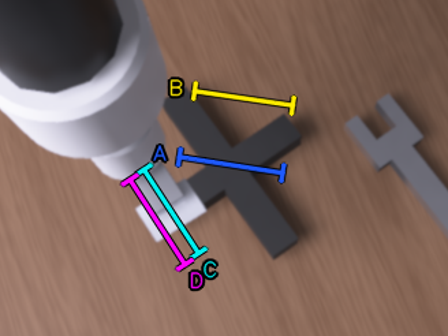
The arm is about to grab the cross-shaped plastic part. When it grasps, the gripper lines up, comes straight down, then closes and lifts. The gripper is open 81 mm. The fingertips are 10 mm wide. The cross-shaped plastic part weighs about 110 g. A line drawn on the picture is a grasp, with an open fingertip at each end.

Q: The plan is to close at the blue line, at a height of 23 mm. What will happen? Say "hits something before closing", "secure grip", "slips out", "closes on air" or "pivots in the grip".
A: closes on air
